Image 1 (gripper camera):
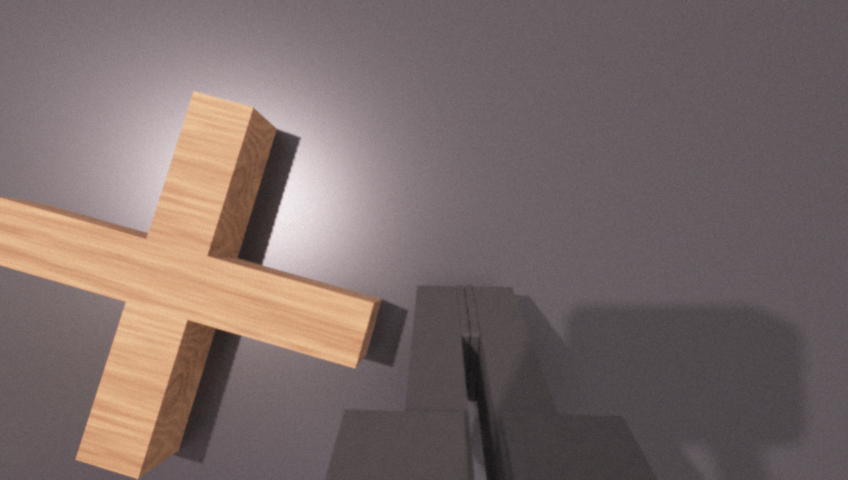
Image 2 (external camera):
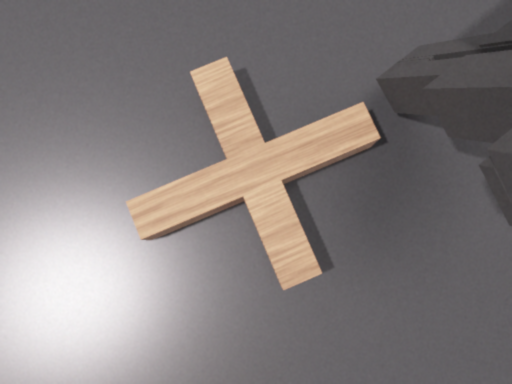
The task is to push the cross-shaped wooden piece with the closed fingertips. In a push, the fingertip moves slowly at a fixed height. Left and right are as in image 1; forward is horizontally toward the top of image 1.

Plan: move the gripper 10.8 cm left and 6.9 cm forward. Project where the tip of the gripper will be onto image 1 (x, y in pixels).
(133, 101)

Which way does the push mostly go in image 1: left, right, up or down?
left

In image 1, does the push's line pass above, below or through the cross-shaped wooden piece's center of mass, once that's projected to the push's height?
Above it

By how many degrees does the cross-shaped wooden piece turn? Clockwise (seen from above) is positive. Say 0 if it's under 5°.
-58

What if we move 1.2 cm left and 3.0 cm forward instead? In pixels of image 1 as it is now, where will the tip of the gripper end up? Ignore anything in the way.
(423, 219)
